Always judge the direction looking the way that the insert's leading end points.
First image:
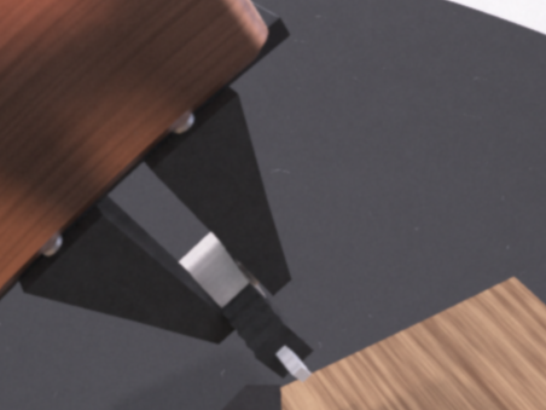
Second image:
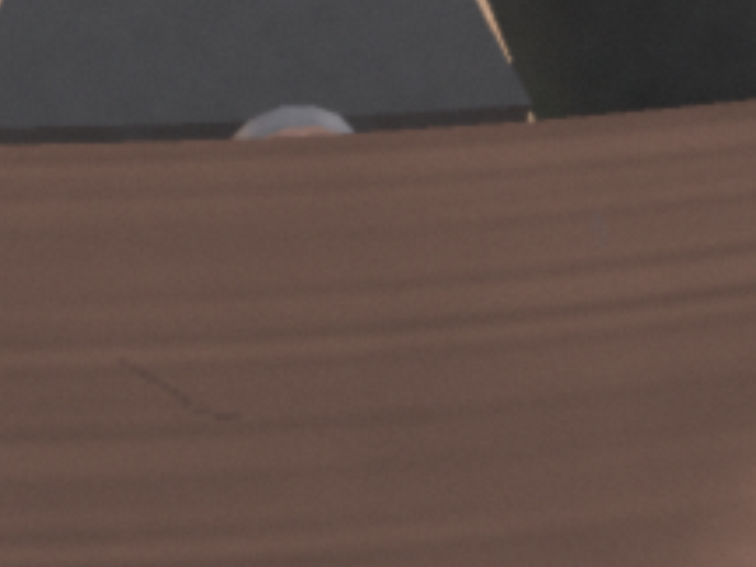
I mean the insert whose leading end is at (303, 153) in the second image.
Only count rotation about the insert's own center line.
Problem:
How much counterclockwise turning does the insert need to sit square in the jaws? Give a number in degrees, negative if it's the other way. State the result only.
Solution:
2
